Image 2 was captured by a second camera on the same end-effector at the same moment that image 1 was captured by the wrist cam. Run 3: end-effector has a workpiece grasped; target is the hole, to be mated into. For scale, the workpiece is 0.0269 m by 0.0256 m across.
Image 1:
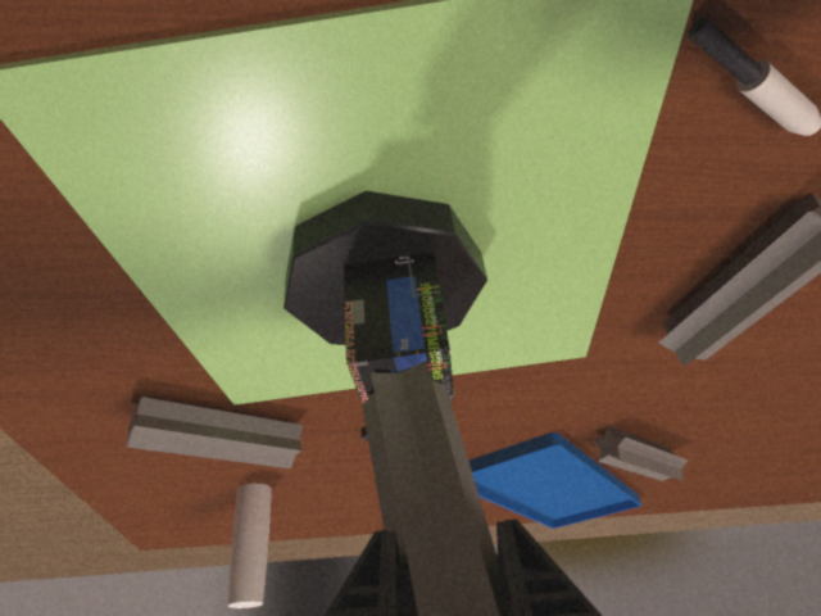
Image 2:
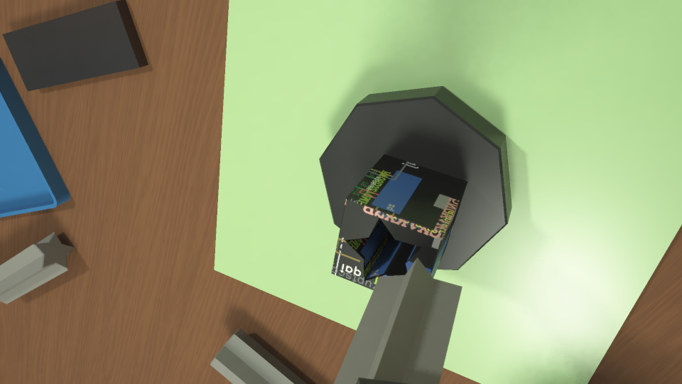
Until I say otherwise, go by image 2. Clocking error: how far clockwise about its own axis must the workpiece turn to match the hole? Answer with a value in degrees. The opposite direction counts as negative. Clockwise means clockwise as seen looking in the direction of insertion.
-1

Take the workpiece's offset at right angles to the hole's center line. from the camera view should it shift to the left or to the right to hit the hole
to the left

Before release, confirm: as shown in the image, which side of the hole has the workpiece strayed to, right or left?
Right

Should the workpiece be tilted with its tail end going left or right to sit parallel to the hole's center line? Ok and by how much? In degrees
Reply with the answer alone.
left, 5 degrees

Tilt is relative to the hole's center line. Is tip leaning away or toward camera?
toward

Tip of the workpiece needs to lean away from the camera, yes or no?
Yes
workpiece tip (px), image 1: (402, 385)
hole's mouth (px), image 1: (404, 382)
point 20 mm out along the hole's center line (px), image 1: (409, 437)
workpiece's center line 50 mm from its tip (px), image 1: (442, 552)
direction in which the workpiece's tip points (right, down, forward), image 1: [-0.21, -0.73, 0.65]
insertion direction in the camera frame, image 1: [-0.09, -0.80, 0.60]
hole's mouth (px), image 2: (383, 255)
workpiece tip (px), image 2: (421, 290)
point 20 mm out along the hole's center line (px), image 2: (363, 287)
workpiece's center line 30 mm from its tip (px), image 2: (397, 363)
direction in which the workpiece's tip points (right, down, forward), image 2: [0.34, -0.54, 0.77]
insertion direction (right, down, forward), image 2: [0.38, -0.42, 0.83]
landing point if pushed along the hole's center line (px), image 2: (428, 273)
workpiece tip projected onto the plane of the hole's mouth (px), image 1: (399, 357)

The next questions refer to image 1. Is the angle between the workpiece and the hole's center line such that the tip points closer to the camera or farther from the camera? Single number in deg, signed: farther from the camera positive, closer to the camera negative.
4

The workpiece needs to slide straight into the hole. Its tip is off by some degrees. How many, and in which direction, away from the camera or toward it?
4 degrees, away from the camera.
